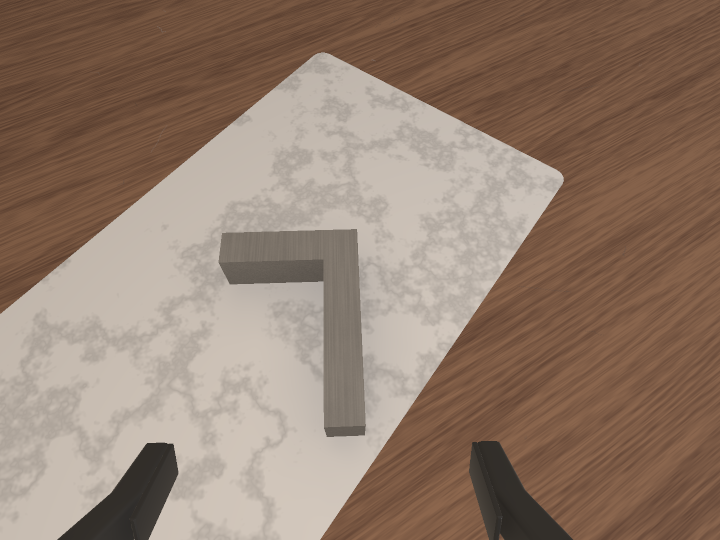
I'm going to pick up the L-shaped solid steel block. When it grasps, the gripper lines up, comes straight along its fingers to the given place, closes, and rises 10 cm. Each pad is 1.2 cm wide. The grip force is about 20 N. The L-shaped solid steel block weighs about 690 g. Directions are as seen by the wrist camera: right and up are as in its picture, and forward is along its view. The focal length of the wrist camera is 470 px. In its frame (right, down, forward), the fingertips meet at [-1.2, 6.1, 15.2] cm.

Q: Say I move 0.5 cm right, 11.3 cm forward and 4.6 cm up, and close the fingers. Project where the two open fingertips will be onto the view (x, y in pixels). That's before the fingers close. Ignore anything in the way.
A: [263, 296] and [431, 296]

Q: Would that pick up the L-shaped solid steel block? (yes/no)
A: yes

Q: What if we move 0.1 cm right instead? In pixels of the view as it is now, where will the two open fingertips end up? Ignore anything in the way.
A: [180, 457] and [474, 456]

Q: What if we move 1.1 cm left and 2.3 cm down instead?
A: [142, 528] and [436, 526]
